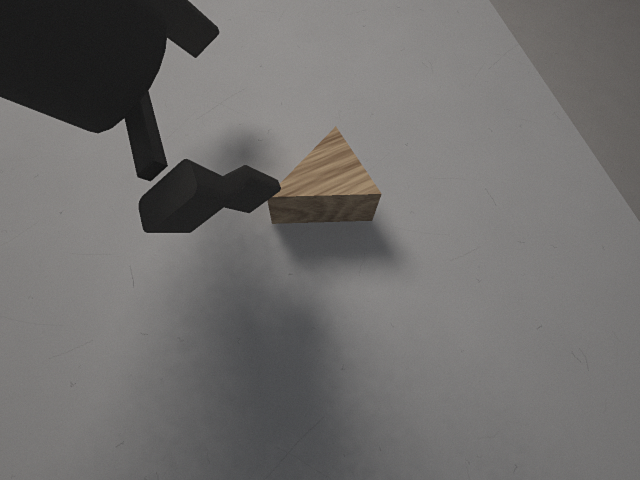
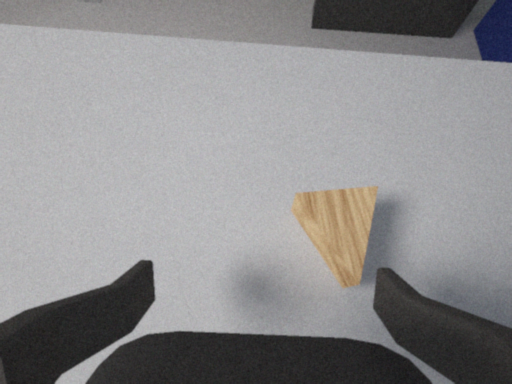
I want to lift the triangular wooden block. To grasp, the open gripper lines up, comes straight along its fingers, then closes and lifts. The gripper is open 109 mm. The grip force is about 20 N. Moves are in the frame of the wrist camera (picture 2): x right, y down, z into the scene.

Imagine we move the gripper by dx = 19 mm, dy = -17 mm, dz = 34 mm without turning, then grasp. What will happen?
It's held firmly, and lifts cleanly.

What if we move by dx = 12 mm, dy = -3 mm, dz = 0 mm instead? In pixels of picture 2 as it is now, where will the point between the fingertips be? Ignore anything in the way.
[287, 279]

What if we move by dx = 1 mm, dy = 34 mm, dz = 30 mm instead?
[262, 321]

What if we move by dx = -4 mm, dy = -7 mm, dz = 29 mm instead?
[254, 255]
